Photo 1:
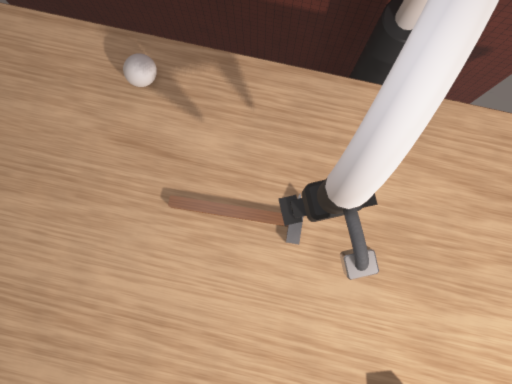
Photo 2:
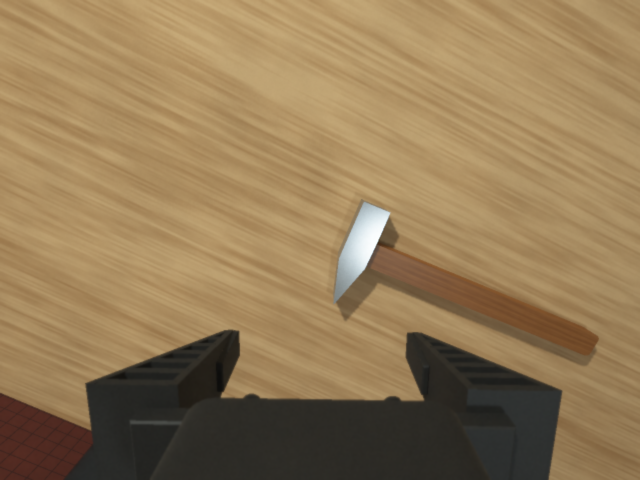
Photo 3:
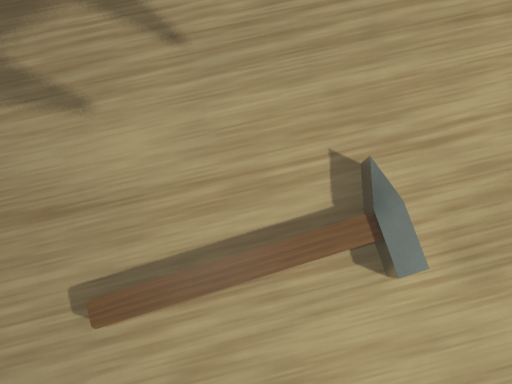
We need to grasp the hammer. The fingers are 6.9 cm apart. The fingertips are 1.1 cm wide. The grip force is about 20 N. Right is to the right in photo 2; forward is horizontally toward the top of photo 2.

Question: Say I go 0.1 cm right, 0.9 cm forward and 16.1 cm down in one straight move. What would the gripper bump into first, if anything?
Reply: The hammer
